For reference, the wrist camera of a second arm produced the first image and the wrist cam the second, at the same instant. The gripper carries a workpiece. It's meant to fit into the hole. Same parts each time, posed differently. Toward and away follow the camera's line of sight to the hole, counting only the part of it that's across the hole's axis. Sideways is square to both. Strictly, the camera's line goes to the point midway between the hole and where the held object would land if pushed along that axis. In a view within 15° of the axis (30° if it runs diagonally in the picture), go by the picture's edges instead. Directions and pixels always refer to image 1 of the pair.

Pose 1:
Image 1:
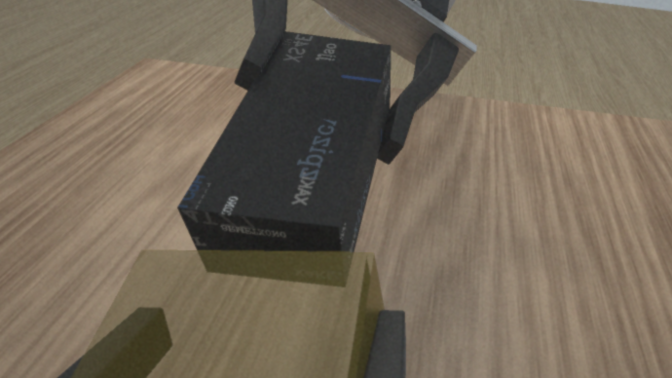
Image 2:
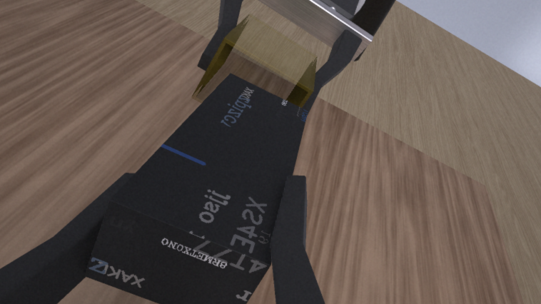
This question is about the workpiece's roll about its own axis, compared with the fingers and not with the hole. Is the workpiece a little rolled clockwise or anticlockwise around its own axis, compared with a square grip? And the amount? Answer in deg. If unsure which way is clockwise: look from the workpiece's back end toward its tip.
Clockwise, 28.4°
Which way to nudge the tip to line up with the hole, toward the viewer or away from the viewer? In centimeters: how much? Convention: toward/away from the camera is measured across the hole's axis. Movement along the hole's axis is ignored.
Toward, 0.32 cm
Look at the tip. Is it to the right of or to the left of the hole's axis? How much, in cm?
Left, 0.55 cm
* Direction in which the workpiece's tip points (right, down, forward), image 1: [-0.06, 0.74, -0.67]

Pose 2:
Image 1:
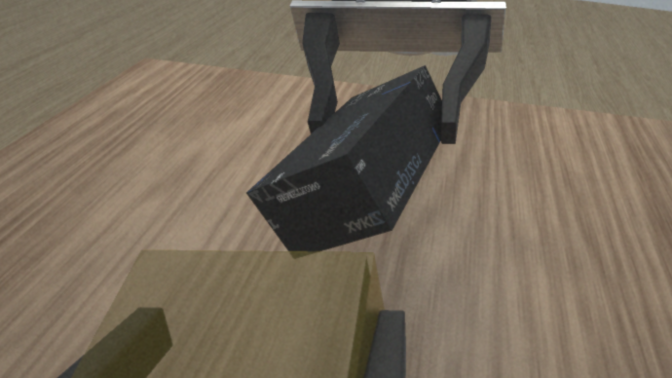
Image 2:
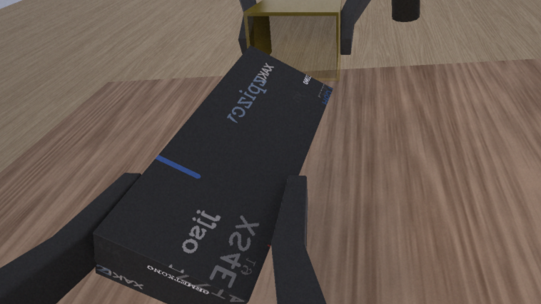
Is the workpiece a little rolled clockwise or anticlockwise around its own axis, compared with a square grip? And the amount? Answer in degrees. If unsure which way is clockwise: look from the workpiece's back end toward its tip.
Clockwise, 25.8°
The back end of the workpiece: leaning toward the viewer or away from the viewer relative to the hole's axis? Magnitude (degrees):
Away, 9.7°
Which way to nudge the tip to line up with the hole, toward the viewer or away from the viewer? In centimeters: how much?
Toward, 0.72 cm
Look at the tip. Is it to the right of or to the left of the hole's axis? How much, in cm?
Right, 0.31 cm
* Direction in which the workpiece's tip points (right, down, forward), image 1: [-0.21, 0.54, -0.82]

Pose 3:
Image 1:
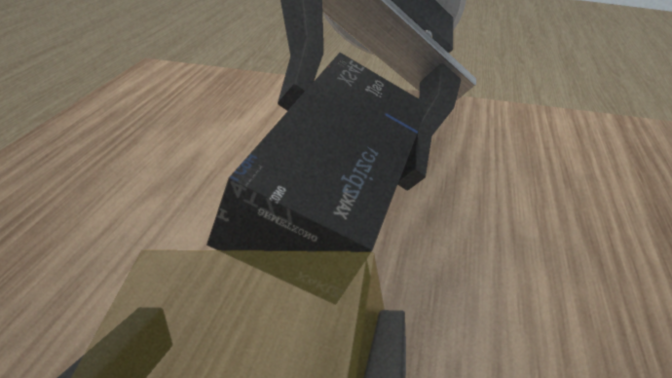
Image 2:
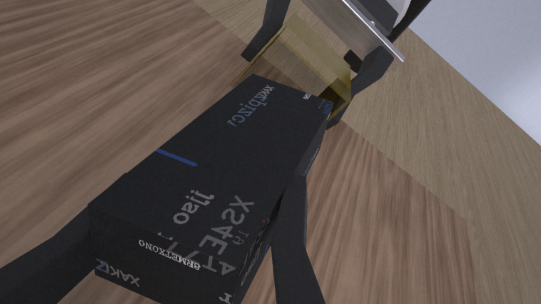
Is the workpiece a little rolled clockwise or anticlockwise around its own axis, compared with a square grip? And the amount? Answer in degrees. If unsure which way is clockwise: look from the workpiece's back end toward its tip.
Clockwise, 15.5°
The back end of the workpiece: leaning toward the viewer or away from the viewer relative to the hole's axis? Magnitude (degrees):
Away, 6.6°
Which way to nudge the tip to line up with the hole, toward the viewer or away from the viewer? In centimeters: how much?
Toward, 0.23 cm
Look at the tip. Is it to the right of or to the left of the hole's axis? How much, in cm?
Left, 0.17 cm
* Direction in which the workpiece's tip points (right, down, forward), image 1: [-0.13, 0.61, -0.78]

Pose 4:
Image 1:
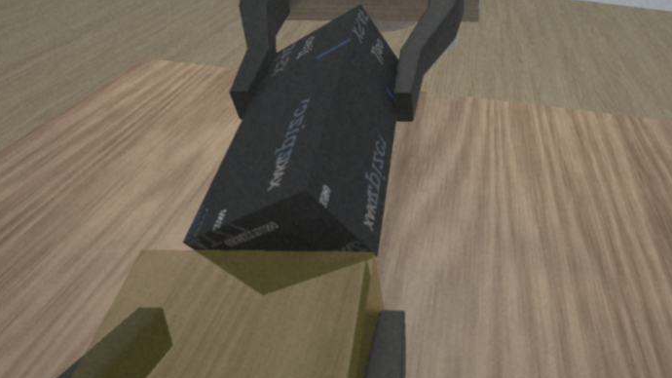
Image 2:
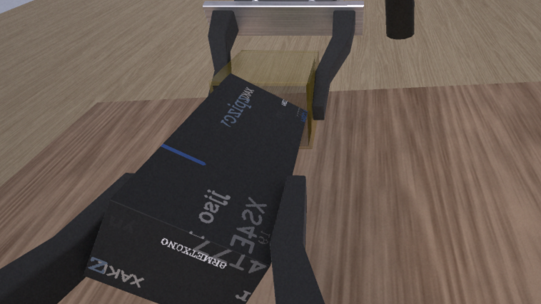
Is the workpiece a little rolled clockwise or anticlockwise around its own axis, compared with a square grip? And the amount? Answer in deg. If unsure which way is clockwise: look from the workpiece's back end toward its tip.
Clockwise, 28.8°
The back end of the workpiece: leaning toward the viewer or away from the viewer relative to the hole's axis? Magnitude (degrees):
0.0°
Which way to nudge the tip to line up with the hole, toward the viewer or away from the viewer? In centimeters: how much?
Away, 0.43 cm
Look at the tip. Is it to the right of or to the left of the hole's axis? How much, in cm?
Left, 0.27 cm
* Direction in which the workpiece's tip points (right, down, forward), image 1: [-0.01, 0.75, -0.67]
